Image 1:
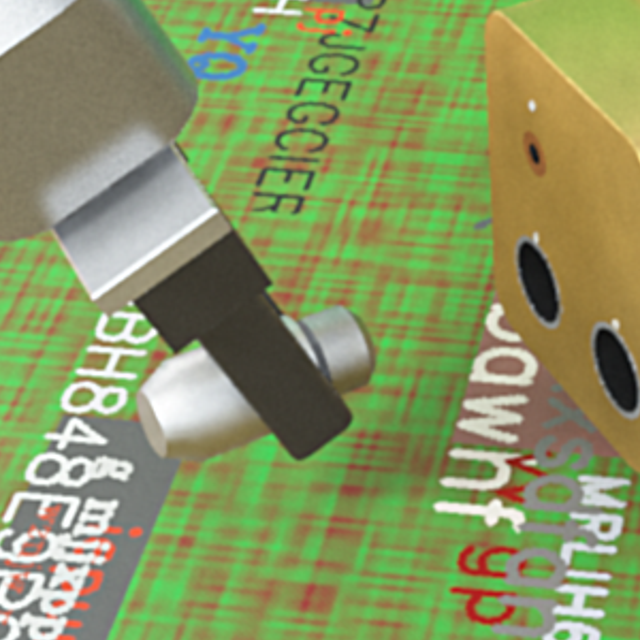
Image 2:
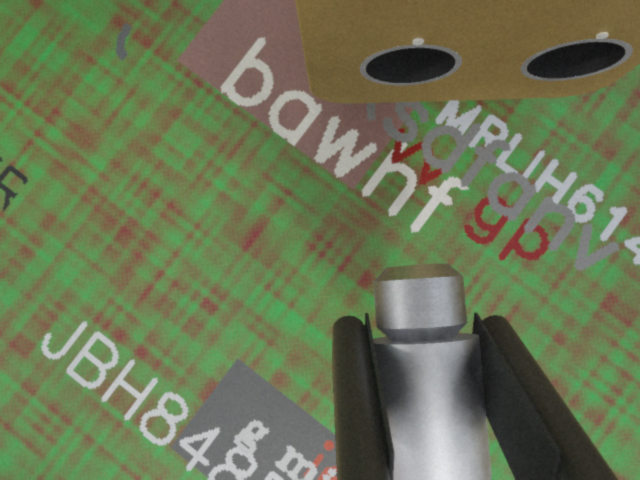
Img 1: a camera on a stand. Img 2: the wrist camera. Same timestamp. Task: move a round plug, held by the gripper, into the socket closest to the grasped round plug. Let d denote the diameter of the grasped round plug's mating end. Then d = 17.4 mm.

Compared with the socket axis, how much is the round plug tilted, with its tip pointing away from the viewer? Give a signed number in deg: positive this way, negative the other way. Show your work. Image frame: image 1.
If it were straight, the round plug would be seen about 73° from end-on
It's seen about 71° from end-on
Its back end leans 73 - 71 = 2° toward the viewer, so its tip points away from the viewer
=> 2
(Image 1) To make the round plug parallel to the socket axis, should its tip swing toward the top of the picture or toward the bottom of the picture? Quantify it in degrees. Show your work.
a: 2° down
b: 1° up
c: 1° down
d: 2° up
Tip at (362, 341)
30 mm back along its center line: (228, 393)
If it were straight, that would be at (225, 389)
The difference has a component of 4.9 px toward the bottom of the picture
At about 5.06 px/mm, that's 4.9 / 5.06 = 1.0 mm
Its back end leans asin(1.0 / 30) = 2° that way, so its tip points toward the top of the picture
=> a
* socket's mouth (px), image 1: (538, 282)
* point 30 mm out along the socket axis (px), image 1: (409, 327)
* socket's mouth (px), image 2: (410, 66)
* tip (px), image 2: (416, 265)
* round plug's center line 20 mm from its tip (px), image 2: (424, 369)
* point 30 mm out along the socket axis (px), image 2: (414, 212)
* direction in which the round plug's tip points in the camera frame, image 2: [-0.06, -0.99, 0.09]
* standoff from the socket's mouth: 40.6 mm
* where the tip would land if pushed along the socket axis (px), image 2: (410, 65)
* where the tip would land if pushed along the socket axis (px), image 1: (537, 278)
